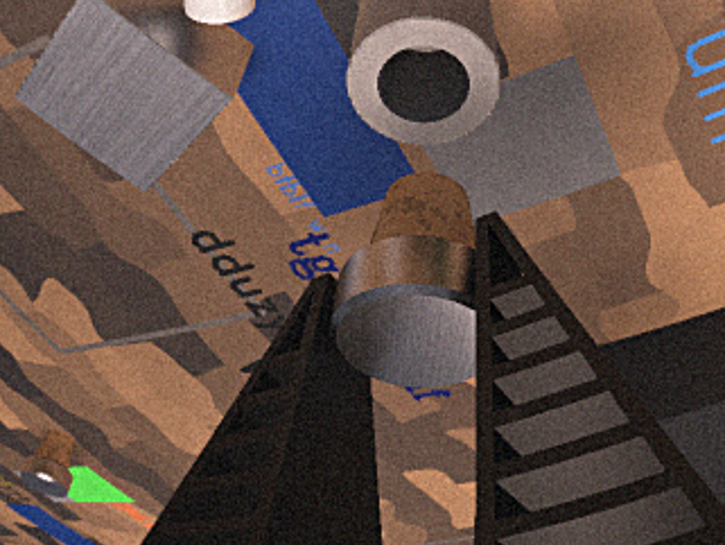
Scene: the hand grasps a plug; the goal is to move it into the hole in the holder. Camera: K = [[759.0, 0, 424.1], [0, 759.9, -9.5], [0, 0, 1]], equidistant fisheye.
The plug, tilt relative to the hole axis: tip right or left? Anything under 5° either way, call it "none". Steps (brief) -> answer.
Tip at (427,203)
20 mm back along its center line: (420,302)
If it were straight, that would be at (425,301)
The difference has a component of 5.6 px left
At about 7.39 px/mm, that's 5.6 / 7.39 = 0.8 mm
Its back end leans asin(0.8 / 20) = 2° that way, so its tip points right
Answer: none

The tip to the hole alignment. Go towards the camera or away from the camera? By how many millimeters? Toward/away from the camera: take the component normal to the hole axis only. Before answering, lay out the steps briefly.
Tip at (427,203), hole at (423,85)
Gap along the axis ≈ 30.3 mm
Pushed straight in, it lands at (428,93)
Its miss has a component of 8.1 px away from the camera
Scale that way ≈ 4.41 px/mm
Offset = 8.1 / 4.41 = 1.8 mm
Answer: Towards, 1.8 mm

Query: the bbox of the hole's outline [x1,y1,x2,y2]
[377, 46, 469, 122]

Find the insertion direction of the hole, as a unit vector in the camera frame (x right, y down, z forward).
[0.01, -0.45, 0.89]

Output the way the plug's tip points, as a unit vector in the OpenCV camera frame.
[0.05, -0.46, 0.89]
